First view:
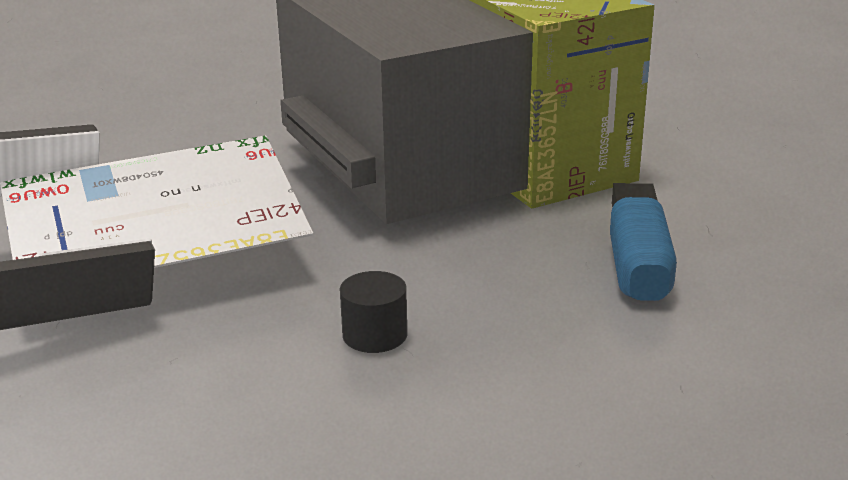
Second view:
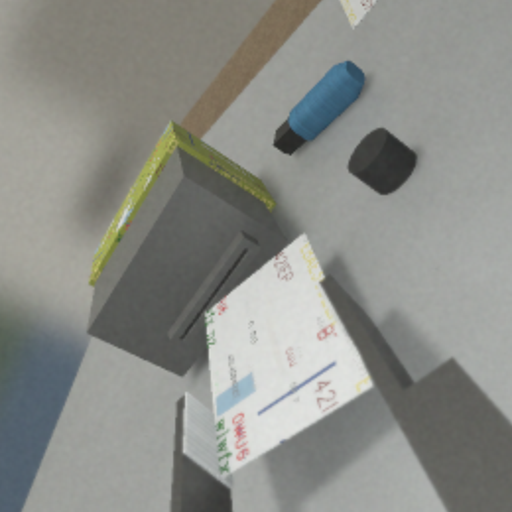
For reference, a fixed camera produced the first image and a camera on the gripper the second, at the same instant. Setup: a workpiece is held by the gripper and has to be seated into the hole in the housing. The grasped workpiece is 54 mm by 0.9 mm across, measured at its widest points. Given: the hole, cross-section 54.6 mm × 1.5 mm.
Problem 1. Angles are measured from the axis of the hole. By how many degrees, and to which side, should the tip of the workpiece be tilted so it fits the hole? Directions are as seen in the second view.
4° to the left

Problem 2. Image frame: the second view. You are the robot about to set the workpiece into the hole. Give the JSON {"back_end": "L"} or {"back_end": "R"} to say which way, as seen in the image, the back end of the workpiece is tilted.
{"back_end": "L"}
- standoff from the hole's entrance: 19 mm
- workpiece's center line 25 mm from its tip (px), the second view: [261, 310]
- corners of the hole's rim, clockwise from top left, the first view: [285, 114], [345, 167], [345, 171], [286, 117]

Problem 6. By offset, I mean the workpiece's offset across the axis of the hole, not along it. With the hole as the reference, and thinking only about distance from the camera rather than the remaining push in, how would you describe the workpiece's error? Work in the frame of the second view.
Closer to the camera than the target

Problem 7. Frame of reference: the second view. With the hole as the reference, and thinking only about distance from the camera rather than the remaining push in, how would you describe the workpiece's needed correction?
Further from the camera
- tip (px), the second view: [252, 275]
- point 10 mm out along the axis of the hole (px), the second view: [215, 307]

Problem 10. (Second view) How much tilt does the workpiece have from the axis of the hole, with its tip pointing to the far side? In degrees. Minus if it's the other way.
-4

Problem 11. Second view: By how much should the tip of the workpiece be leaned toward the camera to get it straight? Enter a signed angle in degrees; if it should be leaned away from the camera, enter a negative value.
-4°
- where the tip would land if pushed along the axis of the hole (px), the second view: [245, 256]
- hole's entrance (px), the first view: [314, 141]
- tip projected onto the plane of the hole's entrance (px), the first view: [342, 170]

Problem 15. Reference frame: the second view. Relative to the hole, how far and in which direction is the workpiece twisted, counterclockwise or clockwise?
It's twisted 12° clockwise.
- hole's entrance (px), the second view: [212, 297]
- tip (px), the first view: [288, 182]
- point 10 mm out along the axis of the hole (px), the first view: [286, 147]
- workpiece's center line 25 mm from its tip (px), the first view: [212, 197]
